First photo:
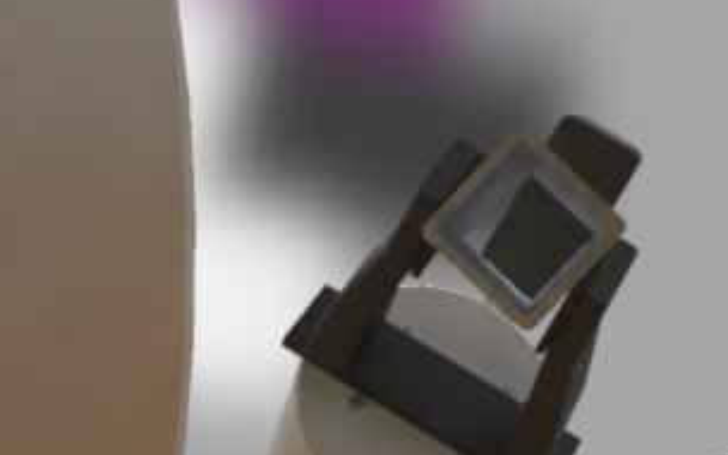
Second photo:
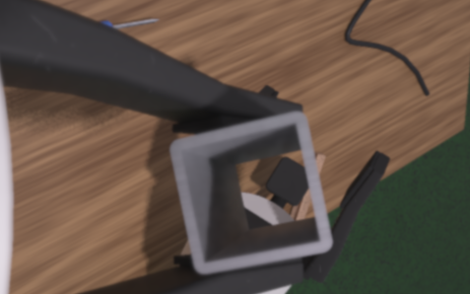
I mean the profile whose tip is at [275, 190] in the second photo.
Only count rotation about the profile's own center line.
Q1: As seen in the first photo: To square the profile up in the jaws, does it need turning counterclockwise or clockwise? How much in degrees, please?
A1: 11 deg counterclockwise
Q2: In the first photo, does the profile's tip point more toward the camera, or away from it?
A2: toward
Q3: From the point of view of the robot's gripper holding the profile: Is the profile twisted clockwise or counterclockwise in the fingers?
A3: counterclockwise
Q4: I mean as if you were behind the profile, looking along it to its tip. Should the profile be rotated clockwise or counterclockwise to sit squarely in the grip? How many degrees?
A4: 11 deg clockwise
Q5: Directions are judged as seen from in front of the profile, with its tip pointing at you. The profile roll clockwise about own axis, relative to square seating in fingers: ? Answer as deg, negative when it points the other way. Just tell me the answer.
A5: 11
